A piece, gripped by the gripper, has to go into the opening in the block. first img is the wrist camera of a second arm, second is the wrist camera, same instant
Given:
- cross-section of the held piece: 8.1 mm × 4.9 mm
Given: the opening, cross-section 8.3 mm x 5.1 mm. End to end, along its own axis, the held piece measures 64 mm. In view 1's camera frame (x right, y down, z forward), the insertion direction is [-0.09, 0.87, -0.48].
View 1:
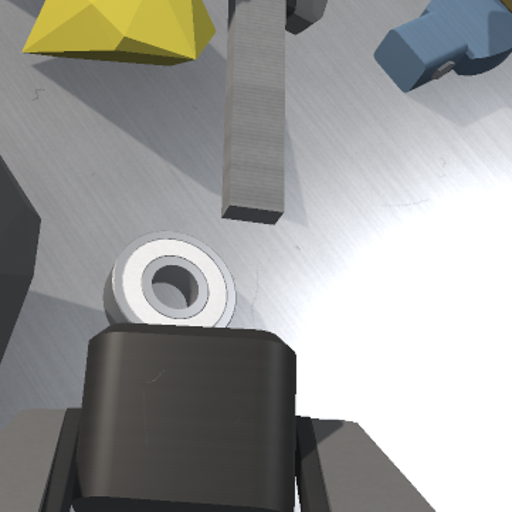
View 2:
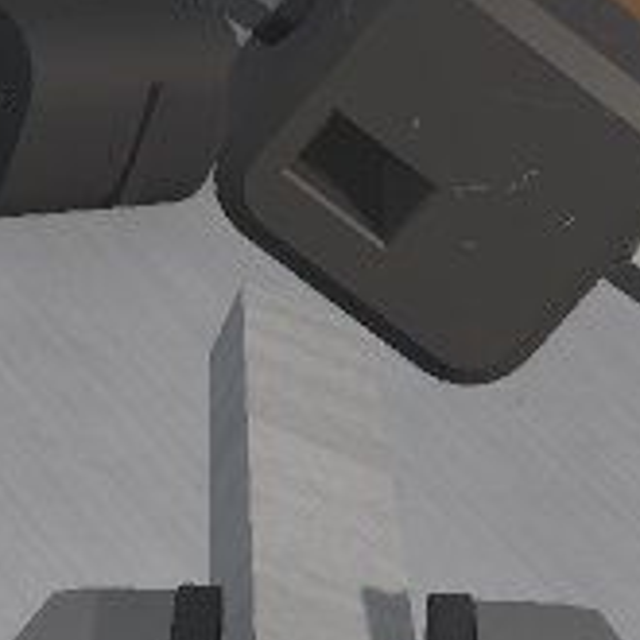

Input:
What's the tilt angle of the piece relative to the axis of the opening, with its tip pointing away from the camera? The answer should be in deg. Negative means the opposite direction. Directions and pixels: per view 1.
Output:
3
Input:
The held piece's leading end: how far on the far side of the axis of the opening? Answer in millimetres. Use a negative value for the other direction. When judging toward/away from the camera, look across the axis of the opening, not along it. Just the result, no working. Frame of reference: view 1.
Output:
4
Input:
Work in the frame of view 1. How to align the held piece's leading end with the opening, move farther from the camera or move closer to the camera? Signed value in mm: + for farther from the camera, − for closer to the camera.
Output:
-4
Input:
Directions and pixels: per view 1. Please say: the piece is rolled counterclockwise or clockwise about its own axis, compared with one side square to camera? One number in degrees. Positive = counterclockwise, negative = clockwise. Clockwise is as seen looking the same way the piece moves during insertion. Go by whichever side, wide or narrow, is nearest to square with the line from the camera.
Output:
15
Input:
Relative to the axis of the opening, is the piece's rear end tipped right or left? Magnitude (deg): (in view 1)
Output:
left, 1 degree
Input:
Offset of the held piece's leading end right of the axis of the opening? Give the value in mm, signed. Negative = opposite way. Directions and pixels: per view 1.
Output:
2
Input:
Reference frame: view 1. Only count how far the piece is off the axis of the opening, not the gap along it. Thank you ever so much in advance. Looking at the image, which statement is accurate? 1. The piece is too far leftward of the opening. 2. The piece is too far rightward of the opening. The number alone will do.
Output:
2
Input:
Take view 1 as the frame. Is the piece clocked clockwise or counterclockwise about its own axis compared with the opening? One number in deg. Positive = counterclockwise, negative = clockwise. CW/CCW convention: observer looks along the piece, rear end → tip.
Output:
15
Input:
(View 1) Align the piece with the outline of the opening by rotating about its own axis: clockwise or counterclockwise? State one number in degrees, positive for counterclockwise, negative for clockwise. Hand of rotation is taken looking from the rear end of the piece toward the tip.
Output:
-15
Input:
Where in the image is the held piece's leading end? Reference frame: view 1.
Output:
(252, 215)
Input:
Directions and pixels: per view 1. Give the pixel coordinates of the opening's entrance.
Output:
(228, 367)
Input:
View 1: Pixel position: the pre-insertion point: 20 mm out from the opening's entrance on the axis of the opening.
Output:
(234, 232)
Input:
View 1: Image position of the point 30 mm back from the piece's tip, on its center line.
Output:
(255, 41)
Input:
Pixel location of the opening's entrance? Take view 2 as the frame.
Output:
(359, 179)
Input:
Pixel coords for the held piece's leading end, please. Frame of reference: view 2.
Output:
(289, 345)
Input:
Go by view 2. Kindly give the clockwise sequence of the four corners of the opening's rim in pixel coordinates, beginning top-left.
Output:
(334, 113), (433, 189), (384, 245), (286, 170)
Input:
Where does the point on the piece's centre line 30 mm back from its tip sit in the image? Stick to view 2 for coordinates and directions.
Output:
(306, 564)
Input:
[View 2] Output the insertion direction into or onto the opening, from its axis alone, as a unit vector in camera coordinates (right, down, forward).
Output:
[0.06, -0.27, 0.96]
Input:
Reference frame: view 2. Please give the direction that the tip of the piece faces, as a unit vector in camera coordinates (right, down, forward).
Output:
[0.01, -0.23, 0.97]
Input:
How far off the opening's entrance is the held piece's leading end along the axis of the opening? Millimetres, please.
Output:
25 mm
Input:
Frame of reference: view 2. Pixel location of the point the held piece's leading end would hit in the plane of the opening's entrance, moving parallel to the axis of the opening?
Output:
(297, 198)
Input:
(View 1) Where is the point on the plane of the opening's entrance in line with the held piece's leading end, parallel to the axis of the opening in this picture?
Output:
(246, 378)
